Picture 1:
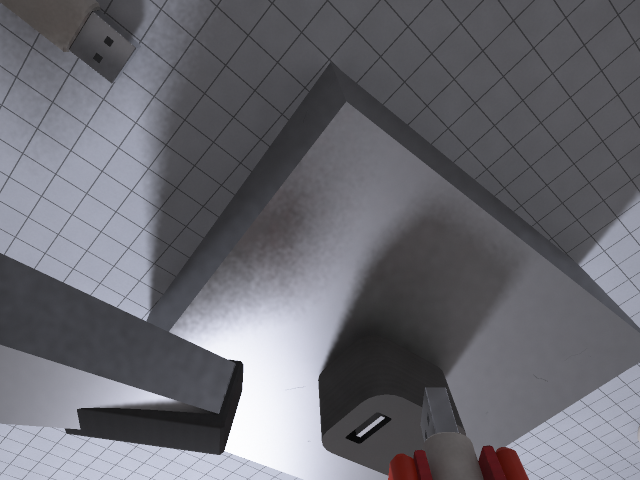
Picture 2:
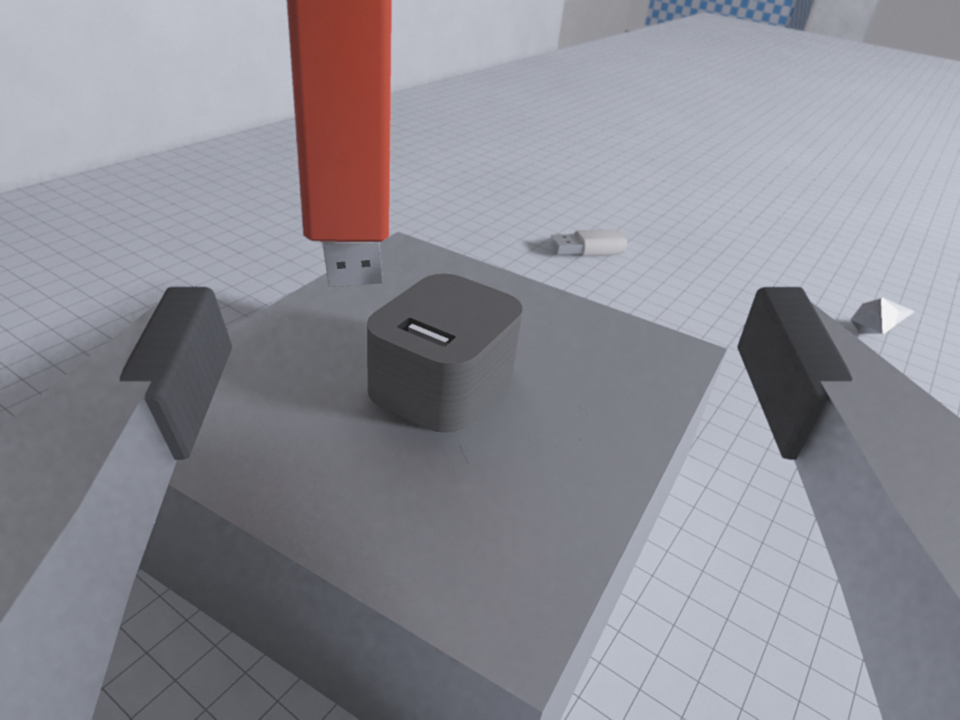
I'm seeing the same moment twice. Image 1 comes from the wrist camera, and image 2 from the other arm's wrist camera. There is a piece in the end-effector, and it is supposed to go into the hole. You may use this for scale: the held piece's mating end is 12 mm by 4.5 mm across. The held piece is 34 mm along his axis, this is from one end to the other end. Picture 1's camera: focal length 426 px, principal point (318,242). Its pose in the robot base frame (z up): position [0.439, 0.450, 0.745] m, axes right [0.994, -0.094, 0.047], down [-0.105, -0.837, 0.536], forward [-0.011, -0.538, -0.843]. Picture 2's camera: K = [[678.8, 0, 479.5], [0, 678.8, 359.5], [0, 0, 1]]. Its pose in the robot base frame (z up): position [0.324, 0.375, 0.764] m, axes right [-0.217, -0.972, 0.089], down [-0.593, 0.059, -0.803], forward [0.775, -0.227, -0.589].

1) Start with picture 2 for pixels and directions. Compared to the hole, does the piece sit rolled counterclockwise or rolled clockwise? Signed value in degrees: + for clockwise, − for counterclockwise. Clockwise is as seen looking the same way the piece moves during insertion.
-39
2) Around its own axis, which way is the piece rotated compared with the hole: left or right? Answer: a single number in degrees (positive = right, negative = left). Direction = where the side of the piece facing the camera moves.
+39
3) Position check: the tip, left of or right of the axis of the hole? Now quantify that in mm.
15.6 mm left
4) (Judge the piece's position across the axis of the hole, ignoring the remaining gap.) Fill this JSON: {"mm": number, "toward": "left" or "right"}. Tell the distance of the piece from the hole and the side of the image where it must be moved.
{"mm": 15.6, "toward": "right"}
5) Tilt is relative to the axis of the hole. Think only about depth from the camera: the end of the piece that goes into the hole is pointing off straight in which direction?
Away from the camera
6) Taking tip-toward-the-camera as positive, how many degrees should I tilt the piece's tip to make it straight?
5 degrees
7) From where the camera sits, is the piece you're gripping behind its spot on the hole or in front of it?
Behind
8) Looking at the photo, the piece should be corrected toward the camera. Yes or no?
Yes
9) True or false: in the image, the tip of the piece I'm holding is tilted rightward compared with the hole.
True
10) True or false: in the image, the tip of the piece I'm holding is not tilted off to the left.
True
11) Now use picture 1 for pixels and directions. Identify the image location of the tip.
(432,406)
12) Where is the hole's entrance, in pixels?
(368,428)
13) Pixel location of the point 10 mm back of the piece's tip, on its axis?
(442,446)
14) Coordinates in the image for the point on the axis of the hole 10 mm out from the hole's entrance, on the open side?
(374,467)
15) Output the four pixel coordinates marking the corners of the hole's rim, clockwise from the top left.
(344,437), (377,411), (392,418), (359,444)
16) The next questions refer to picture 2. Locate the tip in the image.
(355,280)
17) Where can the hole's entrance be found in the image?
(426,331)
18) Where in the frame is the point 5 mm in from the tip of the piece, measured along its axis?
(353,261)
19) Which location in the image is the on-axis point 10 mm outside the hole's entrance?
(428,292)
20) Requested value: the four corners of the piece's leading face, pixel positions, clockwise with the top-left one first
(328,276), (382,272), (383,284), (328,287)
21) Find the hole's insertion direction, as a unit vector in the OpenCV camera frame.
[-0.09, 0.80, 0.59]
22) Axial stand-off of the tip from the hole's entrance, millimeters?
5.4 mm
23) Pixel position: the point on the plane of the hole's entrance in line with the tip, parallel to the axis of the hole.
(356,300)
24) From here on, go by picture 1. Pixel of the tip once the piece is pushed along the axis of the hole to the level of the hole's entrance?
(426,386)
